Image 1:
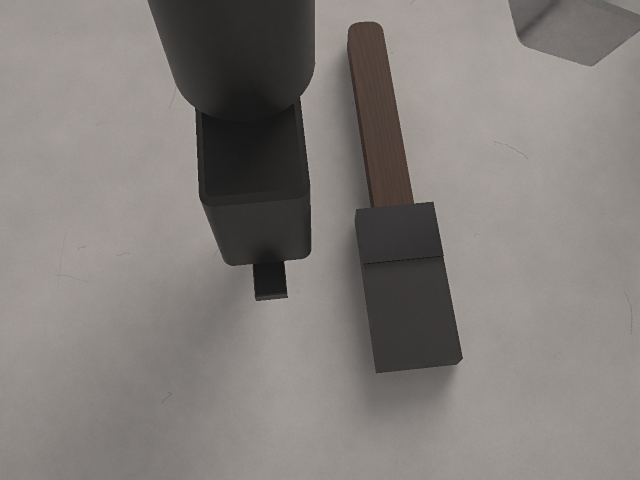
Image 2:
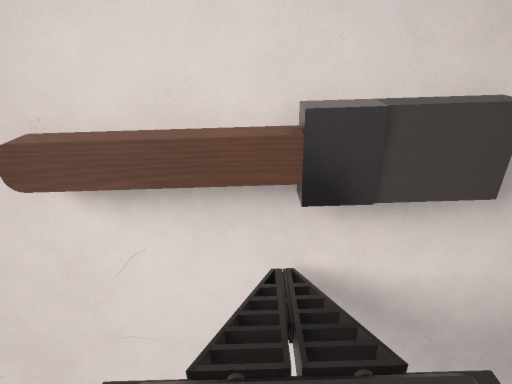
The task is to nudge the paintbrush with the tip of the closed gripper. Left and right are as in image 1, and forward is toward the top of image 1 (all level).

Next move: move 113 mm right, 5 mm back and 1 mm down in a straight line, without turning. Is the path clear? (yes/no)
no
